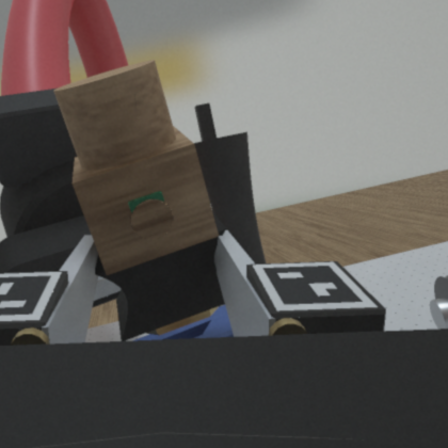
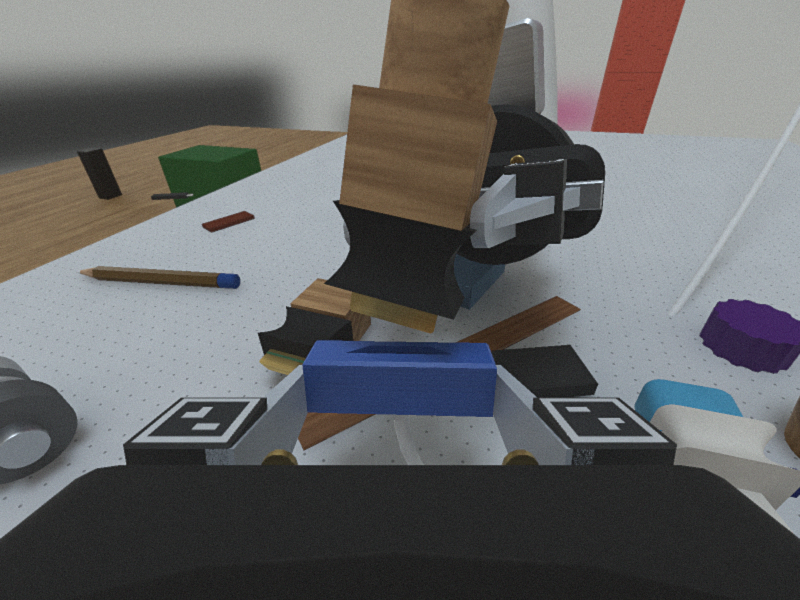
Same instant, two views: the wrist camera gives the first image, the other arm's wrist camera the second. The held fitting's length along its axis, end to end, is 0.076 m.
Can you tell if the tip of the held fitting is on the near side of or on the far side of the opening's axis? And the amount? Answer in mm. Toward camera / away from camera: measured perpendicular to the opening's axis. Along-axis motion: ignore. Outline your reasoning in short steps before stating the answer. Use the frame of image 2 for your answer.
Image 2: tip at (391, 320), opening at (399, 349)
Image 1: tip at (183, 322), opening at (174, 340)
Let g be the gap along the axis, d the offset away from image 2's camera, and s the offset to the right in image 2
s ≈ -2.1 mm
In image 2 it looks 8.3 mm out along the axis: 0.89 g + 0.46 d + 0.01 s = 8.3
In image 1 it looks 4.4 mm out along the axis: 0.79 g - 0.55 d - 0.26 s = 4.4
Solving: g = 7.4 mm, d = 3.7 mm
Answer: Far side, 3.7 mm
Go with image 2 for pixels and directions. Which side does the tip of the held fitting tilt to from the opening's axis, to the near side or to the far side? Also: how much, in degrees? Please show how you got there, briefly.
If it were straight, the held fitting would be seen about 67° from end-on
It's seen about 67° from end-on
Its back end leans 67 - 67 = 0°
Answer: 0 deg
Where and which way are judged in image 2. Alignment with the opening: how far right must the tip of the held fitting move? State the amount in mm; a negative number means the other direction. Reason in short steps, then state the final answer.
Tip at (391, 320), opening at (399, 349)
Gap along the axis ≈ 7.4 mm
Pushed straight in, it lands at (392, 343)
Its miss has a component of 7.2 px left
Scale that way ≈ 3.5 px/mm
Offset = 7.2 / 3.5 = 2.1 mm
Answer: 2.1
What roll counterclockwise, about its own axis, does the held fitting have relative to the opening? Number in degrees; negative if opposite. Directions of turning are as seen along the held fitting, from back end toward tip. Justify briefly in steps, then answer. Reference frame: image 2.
Across its tip, its midline runs from (354, 309) to (430, 331)
Matched to the opening, that would run from (351, 313) to (431, 327)
So it's rolled about 14° clockwise
Answer: -14
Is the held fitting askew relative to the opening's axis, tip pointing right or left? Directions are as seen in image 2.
Left
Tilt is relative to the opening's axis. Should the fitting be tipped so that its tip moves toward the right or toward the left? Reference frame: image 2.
Its tip should move toward the right.
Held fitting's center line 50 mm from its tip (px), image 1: (135, 170)
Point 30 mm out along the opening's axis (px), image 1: (163, 251)
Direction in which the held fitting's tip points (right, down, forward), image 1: [0.27, 0.92, 0.30]
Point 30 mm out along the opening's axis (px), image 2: (398, 244)
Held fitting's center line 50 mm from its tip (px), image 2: (426, 130)
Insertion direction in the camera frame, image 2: [0.01, 0.94, 0.34]
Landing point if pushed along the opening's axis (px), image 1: (186, 344)
